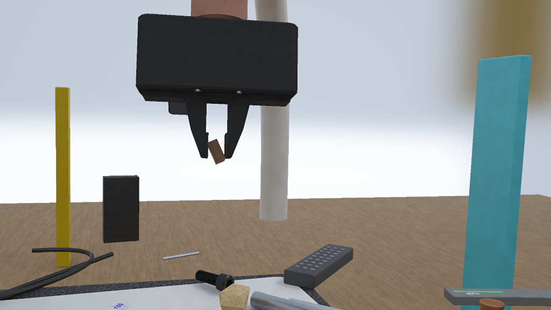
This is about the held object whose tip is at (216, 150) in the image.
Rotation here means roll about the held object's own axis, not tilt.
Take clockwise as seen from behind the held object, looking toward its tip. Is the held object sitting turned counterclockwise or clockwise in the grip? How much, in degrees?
Clockwise, 25 degrees
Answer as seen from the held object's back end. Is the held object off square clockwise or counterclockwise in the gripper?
Clockwise
